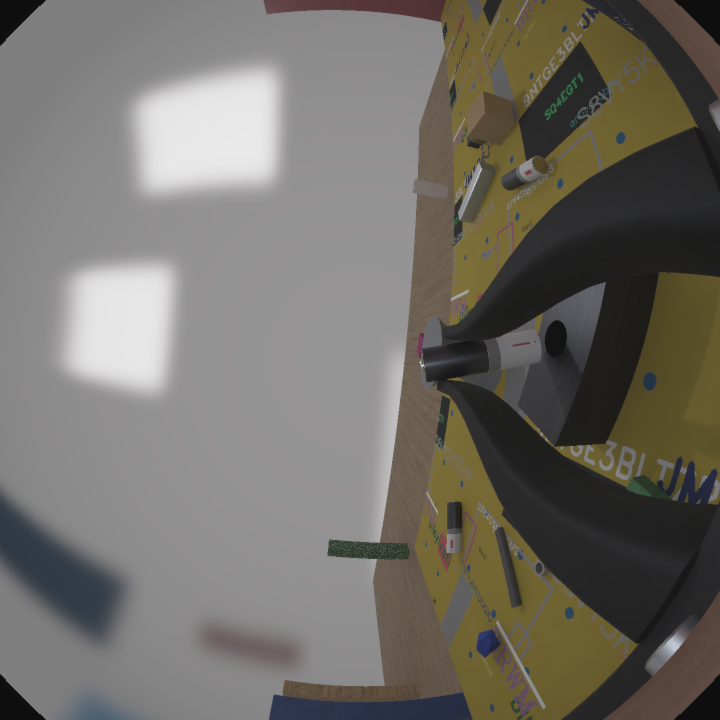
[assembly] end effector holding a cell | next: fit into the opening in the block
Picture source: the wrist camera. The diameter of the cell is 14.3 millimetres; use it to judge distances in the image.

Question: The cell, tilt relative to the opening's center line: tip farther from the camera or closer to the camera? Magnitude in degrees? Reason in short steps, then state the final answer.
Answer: If it were straight, the cell would be seen about 55° from end-on
It's seen about 68° from end-on
Its back end leans 68 - 55 = 13° farther from the camera, so its tip points closer to the camera
So: closer, 13 degrees

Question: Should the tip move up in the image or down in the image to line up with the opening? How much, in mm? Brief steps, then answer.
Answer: Tip at (535, 346), opening at (555, 338)
Gap along the axis ≈ 7.3 mm
Pushed straight in, it lands at (548, 348)
Its miss has a component of 10.7 px down in the image
Scale that way ≈ 2.33 px/mm
Offset = 10.7 / 2.33 = 4.6 mm
So: up, 4.6 mm

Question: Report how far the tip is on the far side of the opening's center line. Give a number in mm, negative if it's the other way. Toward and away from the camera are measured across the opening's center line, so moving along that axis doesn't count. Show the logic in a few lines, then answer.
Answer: Tip at (535, 346), opening at (555, 338)
Gap along the axis ≈ 7.3 mm
Pushed straight in, it lands at (548, 348)
Its miss has a component of 5.7 px farther from the camera
Scale that way ≈ 1.36 px/mm
Offset = 5.7 / 1.36 = 4.2 mm
So: 4.2

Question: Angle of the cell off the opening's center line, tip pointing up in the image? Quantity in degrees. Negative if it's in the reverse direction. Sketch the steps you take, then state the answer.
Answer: Tip at (535, 346)
50 mm back along its center line: (423, 365)
If it were straight, that would be at (426, 331)
The difference has a component of 36.7 px down in the image
At about 2.53 px/mm, that's 36.7 / 2.53 = 14.5 mm
Its back end leans asin(14.5 / 50) = 17° that way, so its tip points up in the image
So: 17
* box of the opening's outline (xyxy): [544, 320, 566, 357]
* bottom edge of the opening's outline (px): (552, 356)
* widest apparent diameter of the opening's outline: 37 px
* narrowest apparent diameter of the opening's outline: 22 px
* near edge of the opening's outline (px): (566, 340)
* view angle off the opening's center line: 51 degrees
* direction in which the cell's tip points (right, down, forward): [0.97, -0.16, -0.20]
